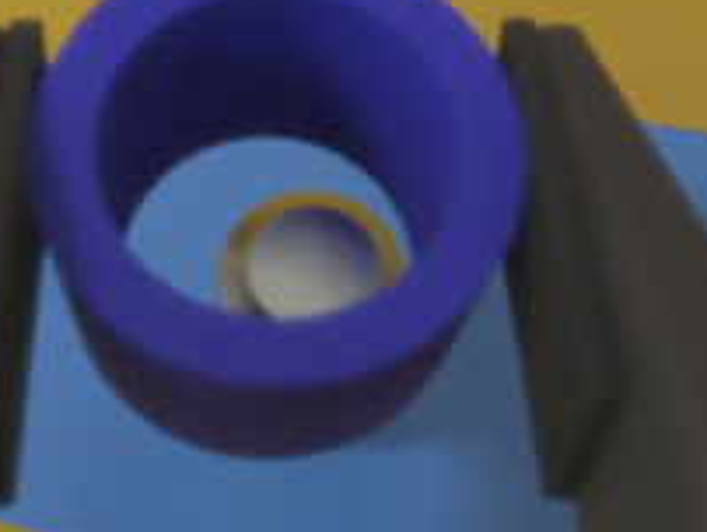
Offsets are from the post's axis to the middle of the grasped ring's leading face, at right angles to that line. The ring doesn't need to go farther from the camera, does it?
Yes, it does.
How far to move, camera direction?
0.6 mm away from the camera.
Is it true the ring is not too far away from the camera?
Yes
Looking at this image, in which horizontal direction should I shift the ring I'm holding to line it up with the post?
To the right.
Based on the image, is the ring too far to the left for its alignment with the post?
Yes
